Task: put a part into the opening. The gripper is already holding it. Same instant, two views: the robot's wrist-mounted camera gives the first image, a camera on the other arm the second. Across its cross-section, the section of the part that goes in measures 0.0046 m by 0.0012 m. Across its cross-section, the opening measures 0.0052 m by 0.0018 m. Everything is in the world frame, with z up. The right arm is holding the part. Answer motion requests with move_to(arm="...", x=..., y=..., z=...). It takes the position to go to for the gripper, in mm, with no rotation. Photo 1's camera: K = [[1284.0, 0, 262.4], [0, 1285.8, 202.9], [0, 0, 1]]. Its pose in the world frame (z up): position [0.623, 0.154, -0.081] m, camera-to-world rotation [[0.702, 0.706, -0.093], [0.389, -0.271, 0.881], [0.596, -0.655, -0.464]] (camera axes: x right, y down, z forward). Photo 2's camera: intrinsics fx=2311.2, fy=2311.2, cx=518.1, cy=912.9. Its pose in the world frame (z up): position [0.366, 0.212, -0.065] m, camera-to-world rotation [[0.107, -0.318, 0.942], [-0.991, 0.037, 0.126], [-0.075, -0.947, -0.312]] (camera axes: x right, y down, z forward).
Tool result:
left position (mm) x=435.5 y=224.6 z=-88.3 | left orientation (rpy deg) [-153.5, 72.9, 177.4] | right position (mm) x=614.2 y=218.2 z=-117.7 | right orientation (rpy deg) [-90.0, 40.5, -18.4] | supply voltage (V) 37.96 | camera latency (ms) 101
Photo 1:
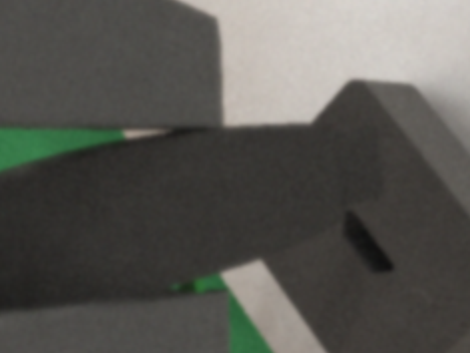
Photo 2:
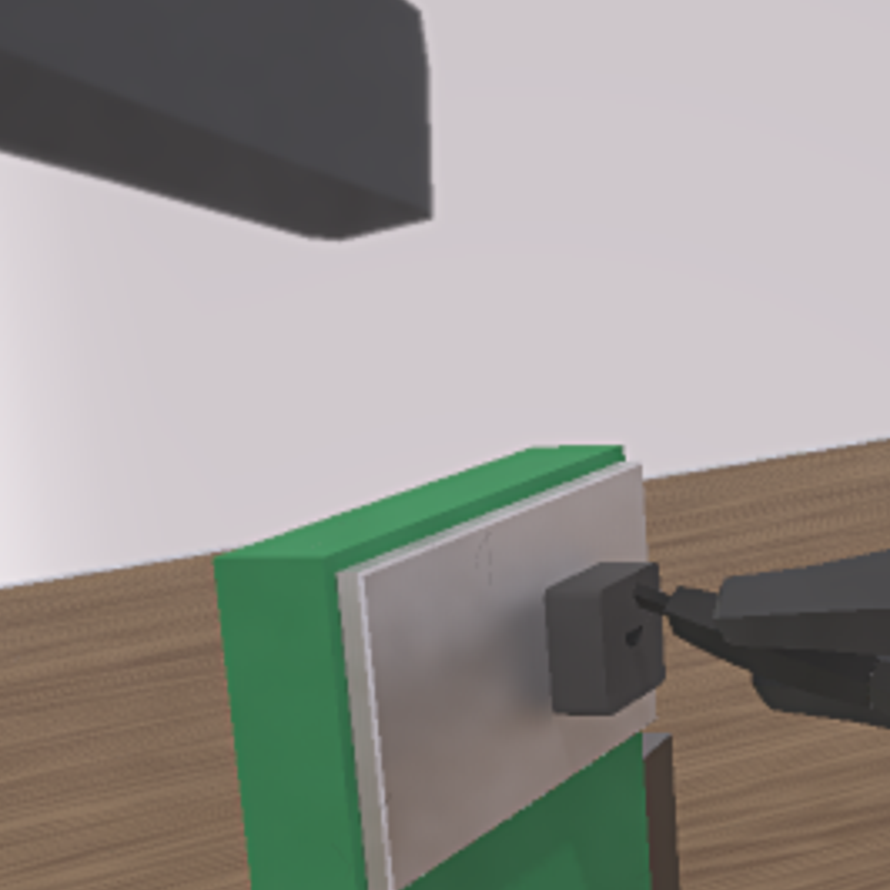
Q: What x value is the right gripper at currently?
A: 614.2
